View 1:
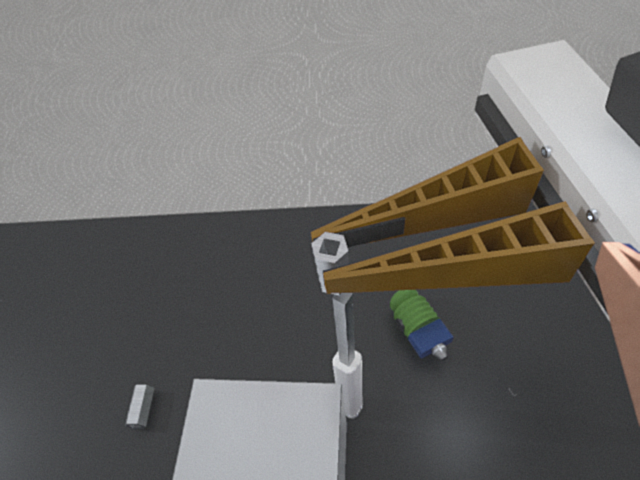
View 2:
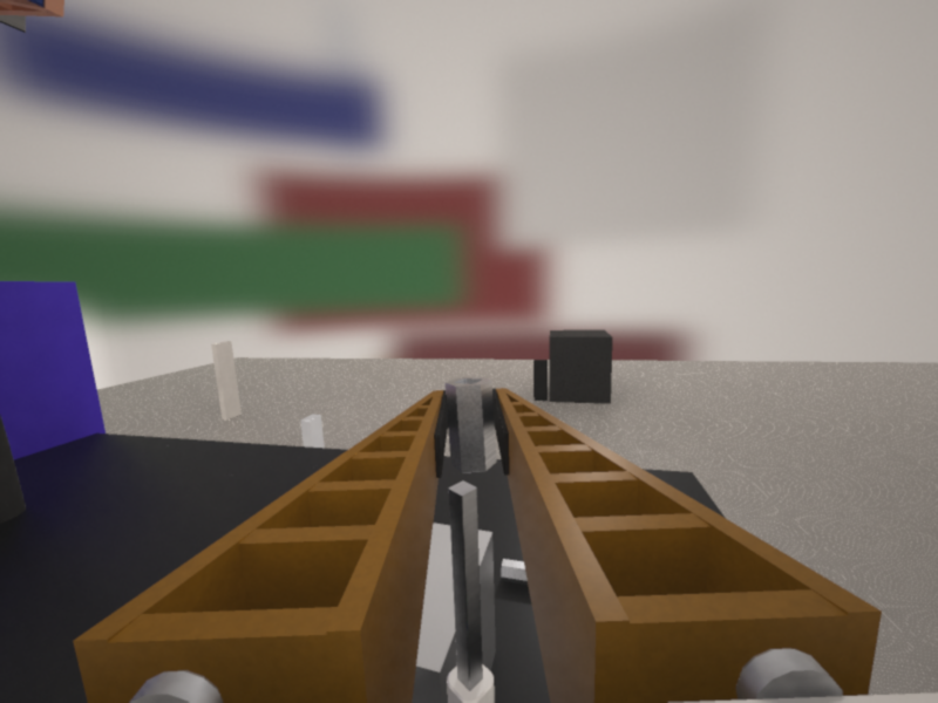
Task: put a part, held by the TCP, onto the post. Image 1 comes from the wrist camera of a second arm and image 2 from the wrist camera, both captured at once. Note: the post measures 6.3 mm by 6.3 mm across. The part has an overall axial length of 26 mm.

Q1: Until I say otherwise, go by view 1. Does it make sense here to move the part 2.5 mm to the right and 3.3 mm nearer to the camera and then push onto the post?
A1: Not yet. Tilt the part's top 2 deg further from the camera, pivoting on its leading end. Twist it 16 deg clockwise, as seen from its top. Then make that move, and slide it straight on.

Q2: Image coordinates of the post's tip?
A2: (342, 295)

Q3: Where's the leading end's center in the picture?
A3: (335, 281)

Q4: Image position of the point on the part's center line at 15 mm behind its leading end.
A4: (332, 262)

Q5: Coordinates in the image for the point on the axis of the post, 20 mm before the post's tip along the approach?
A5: (340, 270)

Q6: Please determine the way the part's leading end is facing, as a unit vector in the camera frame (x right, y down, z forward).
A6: [0.09, 0.53, 0.84]

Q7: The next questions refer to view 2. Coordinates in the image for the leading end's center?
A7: (473, 463)

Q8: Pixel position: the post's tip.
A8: (462, 488)

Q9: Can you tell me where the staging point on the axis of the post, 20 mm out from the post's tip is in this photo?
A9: (460, 425)

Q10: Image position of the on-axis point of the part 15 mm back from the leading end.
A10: (470, 416)

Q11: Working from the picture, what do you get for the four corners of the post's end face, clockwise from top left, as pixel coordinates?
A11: (447, 488), (463, 480), (477, 487), (461, 495)

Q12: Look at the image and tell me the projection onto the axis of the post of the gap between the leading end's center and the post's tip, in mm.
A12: 6.8

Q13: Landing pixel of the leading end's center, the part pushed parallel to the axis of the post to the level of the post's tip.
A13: (474, 484)

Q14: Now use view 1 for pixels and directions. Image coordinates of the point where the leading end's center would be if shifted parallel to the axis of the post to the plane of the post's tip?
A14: (335, 289)

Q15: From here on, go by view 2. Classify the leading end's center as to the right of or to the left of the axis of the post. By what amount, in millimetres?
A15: 3.7 mm right

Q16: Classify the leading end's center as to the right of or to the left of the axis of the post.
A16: right
